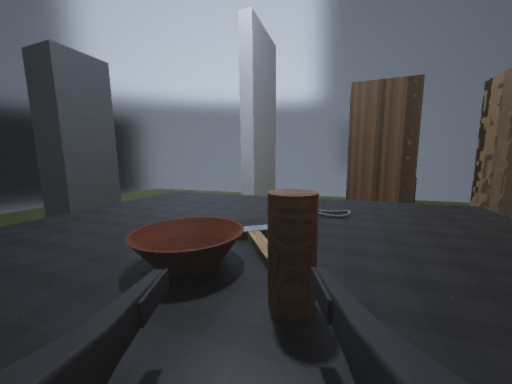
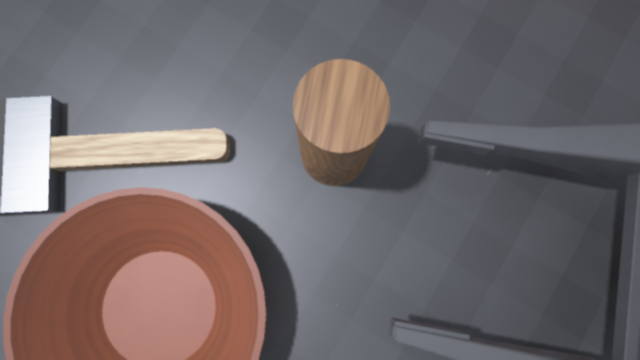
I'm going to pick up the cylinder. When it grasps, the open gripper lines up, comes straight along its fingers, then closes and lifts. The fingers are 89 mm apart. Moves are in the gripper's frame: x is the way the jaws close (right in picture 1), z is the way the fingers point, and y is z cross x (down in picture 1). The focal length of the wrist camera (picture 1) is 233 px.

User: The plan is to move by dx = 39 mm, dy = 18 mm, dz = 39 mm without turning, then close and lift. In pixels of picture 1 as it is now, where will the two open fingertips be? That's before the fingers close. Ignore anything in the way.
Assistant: (237, 274) and (347, 272)

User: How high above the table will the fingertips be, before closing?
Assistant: 29 mm

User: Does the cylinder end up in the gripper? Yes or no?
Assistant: Yes

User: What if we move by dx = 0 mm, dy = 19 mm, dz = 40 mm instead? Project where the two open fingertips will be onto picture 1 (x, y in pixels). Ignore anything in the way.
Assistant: (188, 274) and (298, 273)

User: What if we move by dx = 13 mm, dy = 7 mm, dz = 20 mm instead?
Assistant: (197, 273) and (321, 271)
